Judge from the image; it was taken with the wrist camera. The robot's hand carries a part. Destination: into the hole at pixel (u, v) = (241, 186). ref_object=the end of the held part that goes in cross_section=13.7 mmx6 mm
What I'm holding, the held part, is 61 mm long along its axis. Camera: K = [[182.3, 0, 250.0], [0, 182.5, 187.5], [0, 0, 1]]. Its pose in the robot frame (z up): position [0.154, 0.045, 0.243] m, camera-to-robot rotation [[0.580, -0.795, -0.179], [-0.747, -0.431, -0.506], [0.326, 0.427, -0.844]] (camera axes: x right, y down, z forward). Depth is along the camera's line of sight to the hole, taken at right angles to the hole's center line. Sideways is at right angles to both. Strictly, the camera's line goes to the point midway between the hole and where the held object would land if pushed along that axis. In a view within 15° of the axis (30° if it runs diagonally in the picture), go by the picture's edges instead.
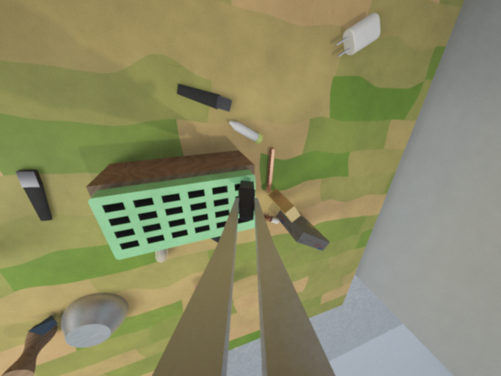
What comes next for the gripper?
Swing the part's back end 15° right and 10° farther from the camera, pivoting on its tip. Roll it 7° counterclockwise, as seen from its back end. Shift the part 6 mm left and 1 mm farther from the camera. Then push it straight in.

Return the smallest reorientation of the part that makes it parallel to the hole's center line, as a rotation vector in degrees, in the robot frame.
[15, 11, 0]

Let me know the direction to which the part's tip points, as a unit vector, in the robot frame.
[0.19, -0.25, -0.95]

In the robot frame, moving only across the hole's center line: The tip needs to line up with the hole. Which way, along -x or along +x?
-x

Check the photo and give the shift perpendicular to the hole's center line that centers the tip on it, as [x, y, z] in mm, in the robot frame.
[-6.1, 1.0, 0.0]

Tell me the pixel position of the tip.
[246, 183]

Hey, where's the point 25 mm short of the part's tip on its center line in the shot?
[246, 195]

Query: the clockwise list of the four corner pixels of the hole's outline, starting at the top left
[234, 184], [248, 181], [249, 188], [234, 191]

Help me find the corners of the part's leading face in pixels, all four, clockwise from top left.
[240, 180], [253, 181], [252, 186], [240, 185]

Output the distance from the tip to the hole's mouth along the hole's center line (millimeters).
3

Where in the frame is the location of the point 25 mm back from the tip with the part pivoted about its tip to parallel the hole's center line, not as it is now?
[255, 194]

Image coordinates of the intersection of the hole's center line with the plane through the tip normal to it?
[242, 187]

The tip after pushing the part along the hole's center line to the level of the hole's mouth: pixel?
[246, 182]
